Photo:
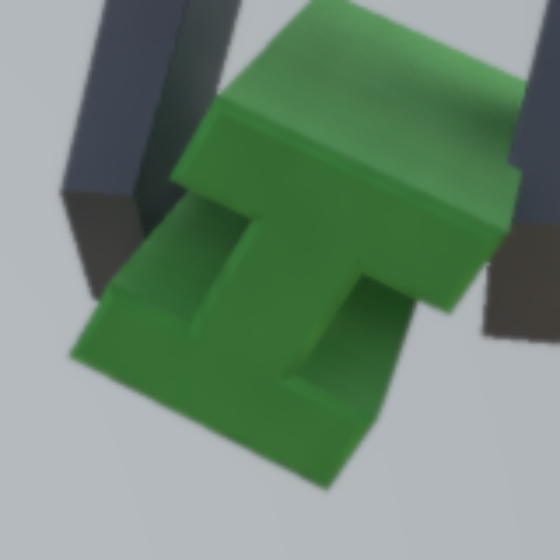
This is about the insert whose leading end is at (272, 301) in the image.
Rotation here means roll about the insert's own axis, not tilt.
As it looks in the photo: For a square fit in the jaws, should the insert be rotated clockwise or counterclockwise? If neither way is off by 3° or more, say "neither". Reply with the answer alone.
Counterclockwise
